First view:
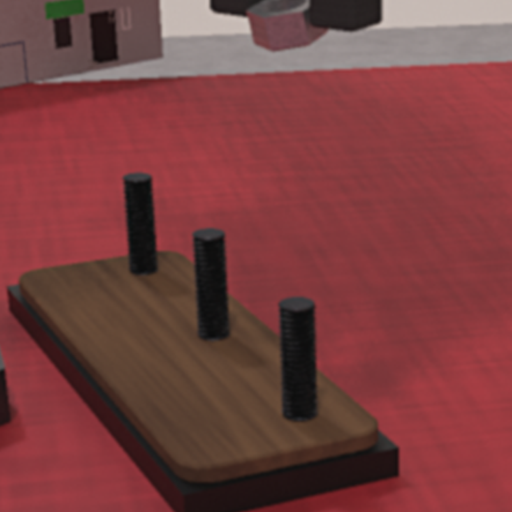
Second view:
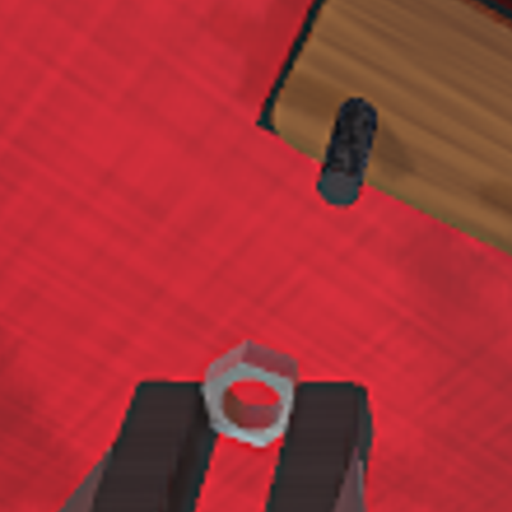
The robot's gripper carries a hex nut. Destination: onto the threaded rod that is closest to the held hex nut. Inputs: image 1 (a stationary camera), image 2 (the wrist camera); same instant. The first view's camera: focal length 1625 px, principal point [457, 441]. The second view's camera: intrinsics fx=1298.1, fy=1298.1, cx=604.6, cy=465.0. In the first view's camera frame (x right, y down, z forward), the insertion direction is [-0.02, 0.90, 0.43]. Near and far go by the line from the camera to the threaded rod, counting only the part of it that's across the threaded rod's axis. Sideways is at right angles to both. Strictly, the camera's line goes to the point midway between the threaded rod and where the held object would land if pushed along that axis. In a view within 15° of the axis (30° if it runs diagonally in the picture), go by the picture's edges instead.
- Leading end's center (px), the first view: [291, 38]
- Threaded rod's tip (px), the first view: [296, 302]
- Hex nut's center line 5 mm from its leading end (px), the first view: [284, 4]
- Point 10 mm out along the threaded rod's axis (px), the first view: [295, 241]
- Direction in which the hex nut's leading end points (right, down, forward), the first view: [0.16, 0.84, 0.53]
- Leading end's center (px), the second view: [258, 381]
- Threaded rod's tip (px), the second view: [338, 189]
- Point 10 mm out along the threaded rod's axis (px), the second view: [326, 233]
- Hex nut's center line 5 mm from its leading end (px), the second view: [251, 405]
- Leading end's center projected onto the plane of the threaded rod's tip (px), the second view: [319, 173]
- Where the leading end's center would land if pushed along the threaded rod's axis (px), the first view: [298, 310]
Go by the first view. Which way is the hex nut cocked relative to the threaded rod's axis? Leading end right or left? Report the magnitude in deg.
11° right
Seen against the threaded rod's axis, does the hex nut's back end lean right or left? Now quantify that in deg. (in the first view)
11° left
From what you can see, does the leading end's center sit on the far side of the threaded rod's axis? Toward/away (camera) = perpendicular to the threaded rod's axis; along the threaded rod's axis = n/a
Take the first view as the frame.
No
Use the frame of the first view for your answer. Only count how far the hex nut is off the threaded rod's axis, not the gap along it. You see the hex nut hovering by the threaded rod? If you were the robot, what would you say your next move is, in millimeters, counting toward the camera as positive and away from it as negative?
-3 mm
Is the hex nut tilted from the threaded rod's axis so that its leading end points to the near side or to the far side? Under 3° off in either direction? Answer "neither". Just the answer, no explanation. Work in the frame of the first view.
Far side
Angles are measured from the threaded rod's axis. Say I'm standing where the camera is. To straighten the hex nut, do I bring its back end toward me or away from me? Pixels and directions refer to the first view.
Away
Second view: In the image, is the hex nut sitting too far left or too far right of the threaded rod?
Left
